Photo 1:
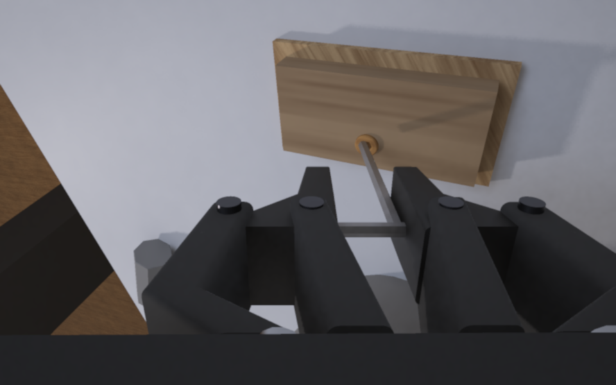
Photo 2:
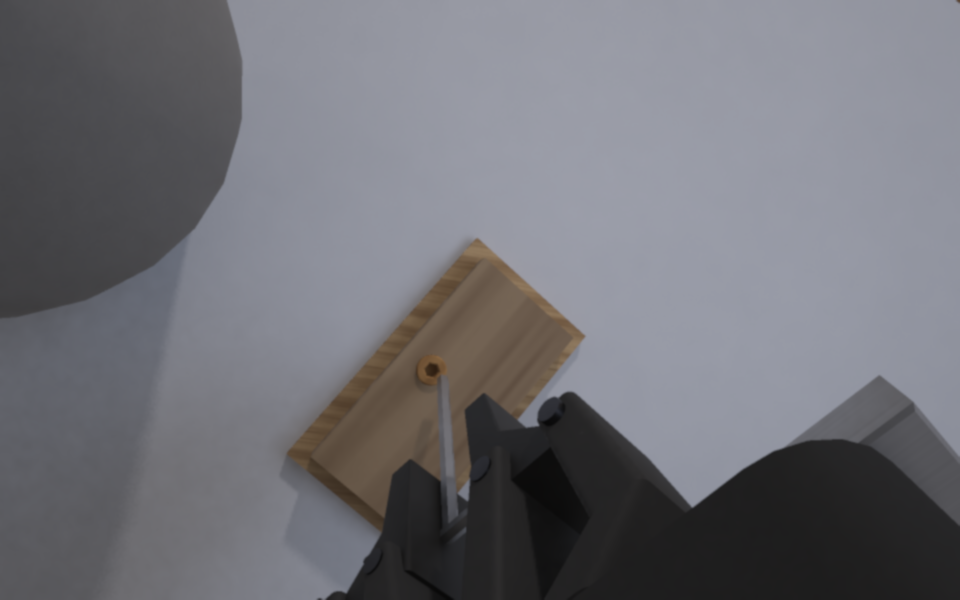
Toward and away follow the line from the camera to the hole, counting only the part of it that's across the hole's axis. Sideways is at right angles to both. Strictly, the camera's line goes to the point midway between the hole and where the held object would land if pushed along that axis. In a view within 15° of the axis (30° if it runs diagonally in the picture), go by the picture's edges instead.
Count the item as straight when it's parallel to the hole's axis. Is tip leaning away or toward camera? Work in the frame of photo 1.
away
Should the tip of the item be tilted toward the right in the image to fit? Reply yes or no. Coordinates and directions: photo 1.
yes
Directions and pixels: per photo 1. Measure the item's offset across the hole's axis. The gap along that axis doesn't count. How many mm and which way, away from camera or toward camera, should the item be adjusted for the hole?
2.9 mm away from the camera.
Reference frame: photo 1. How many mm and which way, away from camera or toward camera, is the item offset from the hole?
2.9 mm toward the camera.
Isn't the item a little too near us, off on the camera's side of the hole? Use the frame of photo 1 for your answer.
Yes
